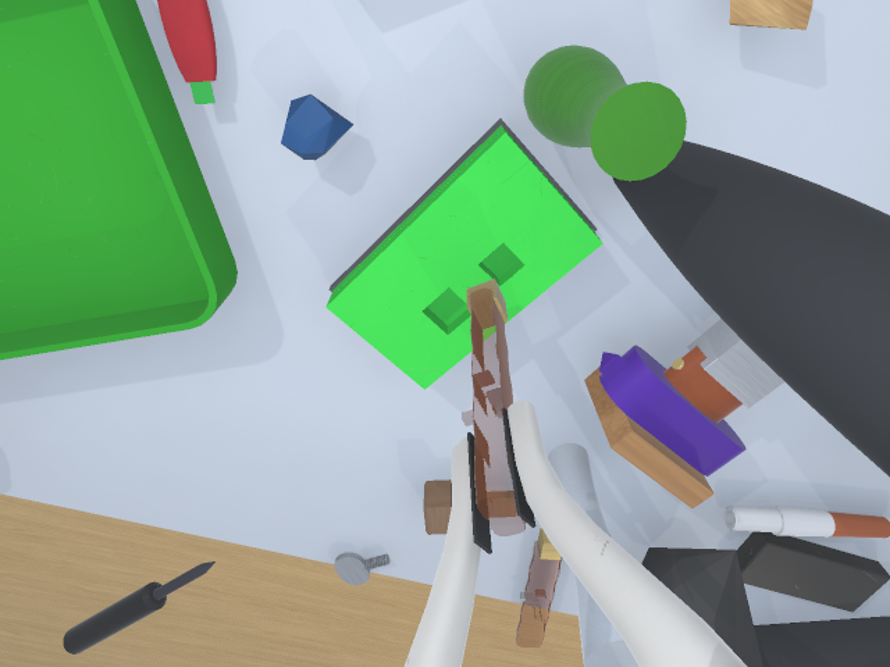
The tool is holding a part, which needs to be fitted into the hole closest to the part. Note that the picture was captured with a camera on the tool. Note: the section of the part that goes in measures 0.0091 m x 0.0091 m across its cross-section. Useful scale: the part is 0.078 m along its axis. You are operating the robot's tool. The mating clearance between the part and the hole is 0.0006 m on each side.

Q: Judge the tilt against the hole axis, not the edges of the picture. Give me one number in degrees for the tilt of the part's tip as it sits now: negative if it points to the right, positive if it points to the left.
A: -2.9°
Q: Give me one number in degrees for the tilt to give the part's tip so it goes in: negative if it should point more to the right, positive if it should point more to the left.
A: +2.9°
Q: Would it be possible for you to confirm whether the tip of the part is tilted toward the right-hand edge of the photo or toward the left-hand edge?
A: It is tilted toward the right-hand edge.
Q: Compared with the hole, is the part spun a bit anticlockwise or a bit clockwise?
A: clockwise
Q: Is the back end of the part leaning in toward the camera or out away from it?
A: away
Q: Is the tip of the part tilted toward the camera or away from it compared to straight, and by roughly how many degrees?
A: Toward the camera, 7.8°
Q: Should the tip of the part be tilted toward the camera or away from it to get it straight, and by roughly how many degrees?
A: Away from the camera, 7.8°
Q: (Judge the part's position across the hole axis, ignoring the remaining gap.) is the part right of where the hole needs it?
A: no
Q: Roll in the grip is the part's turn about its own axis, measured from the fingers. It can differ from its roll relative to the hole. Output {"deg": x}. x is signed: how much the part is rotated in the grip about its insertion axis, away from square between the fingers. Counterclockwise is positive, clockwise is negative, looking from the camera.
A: {"deg": -17.8}
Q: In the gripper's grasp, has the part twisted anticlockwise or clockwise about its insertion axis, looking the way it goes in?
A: Clockwise
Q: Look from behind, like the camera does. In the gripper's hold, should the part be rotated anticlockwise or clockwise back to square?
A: It should be rotated anticlockwise by 17.8 degrees.
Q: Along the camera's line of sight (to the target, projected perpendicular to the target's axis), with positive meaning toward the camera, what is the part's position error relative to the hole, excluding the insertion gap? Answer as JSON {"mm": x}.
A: {"mm": -4}
